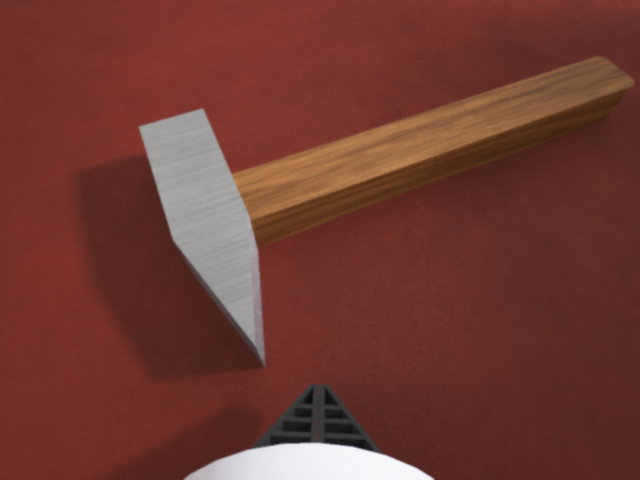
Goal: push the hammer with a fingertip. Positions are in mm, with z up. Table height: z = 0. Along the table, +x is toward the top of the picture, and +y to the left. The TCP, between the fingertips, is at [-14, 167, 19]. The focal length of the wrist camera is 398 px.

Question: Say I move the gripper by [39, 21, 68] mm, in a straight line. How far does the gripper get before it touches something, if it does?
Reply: All the way

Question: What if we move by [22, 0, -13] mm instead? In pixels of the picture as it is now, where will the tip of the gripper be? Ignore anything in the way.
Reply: [318, 339]
